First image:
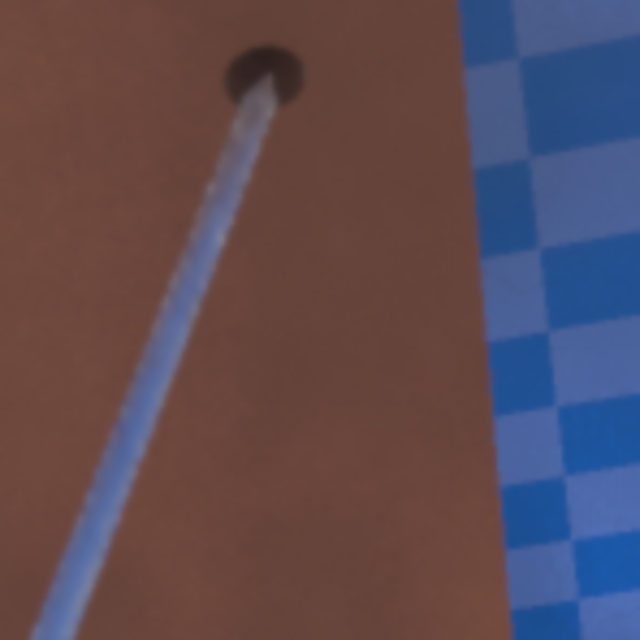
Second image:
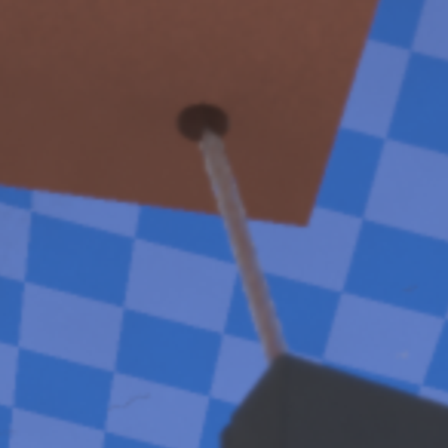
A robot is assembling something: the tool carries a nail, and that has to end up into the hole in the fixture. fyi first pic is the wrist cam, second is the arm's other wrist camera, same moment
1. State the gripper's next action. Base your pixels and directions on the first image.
Swing the nail's rear end 16° right and 7° away from the camera, pivoting on its tip. Then push it straight in.
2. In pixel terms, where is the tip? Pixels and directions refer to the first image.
(269, 75)
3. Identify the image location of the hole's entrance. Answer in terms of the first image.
(264, 79)
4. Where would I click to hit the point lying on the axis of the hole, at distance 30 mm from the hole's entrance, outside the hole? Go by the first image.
(301, 466)
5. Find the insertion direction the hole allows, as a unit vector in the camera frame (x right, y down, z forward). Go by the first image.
[0.02, -0.82, 0.58]
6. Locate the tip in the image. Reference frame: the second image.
(206, 128)
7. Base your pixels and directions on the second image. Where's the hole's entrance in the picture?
(202, 123)
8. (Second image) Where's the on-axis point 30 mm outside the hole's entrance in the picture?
(196, 397)
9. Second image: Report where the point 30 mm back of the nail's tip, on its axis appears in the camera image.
(269, 330)
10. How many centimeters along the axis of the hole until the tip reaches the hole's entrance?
0.02 cm
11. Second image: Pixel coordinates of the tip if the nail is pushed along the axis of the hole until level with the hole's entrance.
(206, 126)
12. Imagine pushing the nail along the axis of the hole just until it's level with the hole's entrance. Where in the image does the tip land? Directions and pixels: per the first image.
(269, 73)
